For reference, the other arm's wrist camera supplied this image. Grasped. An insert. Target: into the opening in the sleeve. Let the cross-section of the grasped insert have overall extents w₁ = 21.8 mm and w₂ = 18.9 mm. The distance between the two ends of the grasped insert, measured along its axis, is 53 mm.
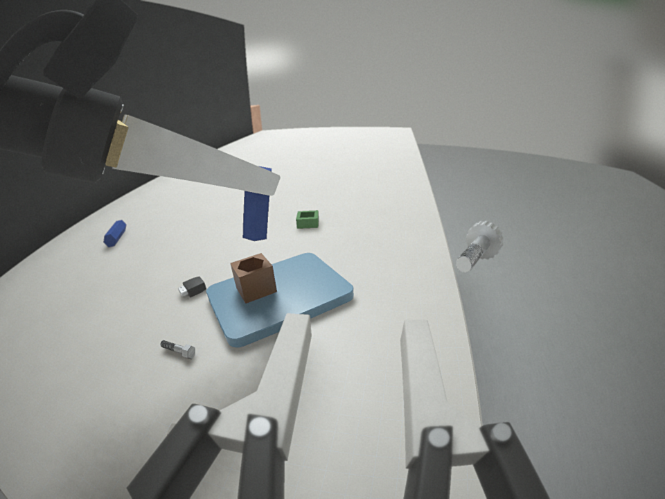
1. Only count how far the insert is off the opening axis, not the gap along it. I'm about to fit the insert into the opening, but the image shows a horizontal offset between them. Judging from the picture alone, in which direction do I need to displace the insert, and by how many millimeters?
Left, 7.6 mm.
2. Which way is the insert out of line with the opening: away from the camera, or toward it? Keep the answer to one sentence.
It is out of line away from the camera.
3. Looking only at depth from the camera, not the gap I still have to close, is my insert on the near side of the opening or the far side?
It's on the far side.
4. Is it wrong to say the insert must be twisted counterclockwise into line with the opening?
Yes
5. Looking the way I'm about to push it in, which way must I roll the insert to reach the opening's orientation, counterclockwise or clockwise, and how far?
Clockwise, 7.7°.
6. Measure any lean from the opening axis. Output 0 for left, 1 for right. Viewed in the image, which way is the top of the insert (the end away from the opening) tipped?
1
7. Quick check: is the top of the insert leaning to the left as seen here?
No.
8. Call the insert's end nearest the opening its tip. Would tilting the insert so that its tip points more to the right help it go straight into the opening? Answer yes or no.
yes
